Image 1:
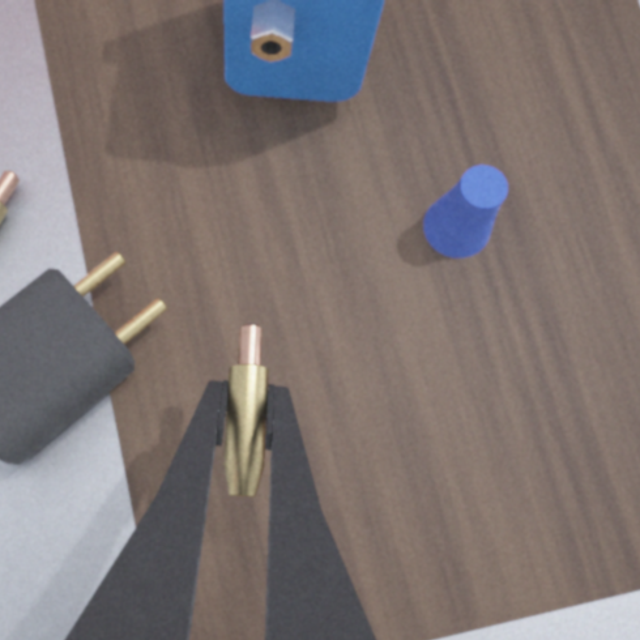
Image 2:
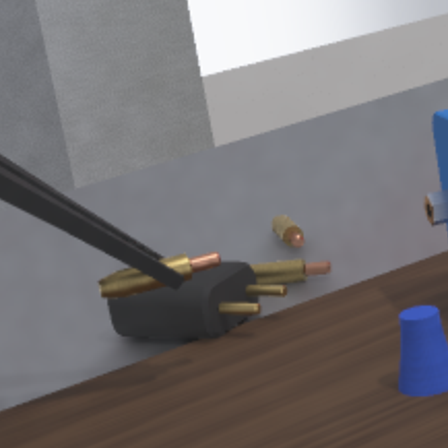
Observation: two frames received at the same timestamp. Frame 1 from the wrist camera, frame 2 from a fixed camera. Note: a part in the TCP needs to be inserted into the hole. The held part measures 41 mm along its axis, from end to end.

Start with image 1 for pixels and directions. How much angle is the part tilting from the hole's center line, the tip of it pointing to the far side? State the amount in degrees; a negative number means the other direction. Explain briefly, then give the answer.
If it were straight, the part would be seen about 72° from end-on
It's seen about 74° from end-on
Its tail end leans 74 - 72 = 2° to the far side, so its tip points to the near side
=> -2
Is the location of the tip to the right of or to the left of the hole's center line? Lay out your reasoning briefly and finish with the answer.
Tip at [251, 325], hole at [271, 47]
Gap along the axis ≈ 78.3 mm
Pushed straight in, it lands at [274, 47]
Its miss has a component of 3.6 px right
Scale that way ≈ 3.73 px/mm
Offset = 3.6 / 3.73 = 1.0 mm
=> Right
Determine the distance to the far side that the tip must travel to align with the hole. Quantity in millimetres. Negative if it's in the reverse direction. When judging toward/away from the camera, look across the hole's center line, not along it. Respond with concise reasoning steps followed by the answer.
Image 1: tip at [251, 325], hole at [271, 47]
Image 2: tip at [219, 258], hole at [428, 210]
Let g be the gap along the axis, d the offset away from image 1's camera, and s the offset to the right in image 1
s ≈ 1.0 mm
In image 1 it looks 61.5 mm out along the axis: 0.79 g + 0.62 d = 61.5
In image 2 it looks 0.0 mm across the axis (down is positive): 0.96 d + 0.28 s = 0.0
Solving: g = 78.1 mm, d = -0.3 mm
=> 0.3
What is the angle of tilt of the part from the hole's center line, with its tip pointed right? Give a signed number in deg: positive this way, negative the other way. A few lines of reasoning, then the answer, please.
Tip at [251, 325]
30 mm back along its center line: [244, 447]
If it were straight, that would be at [240, 447]
The difference has a component of 4.1 px right
At about 4.25 px/mm, that's 4.1 / 4.25 = 1.0 mm
Its tail end leans asin(1.0 / 30) = 2° that way, so its tip points left
=> -2
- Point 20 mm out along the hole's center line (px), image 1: [265, 114]
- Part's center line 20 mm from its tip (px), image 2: [162, 273]
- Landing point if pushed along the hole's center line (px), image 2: [429, 210]
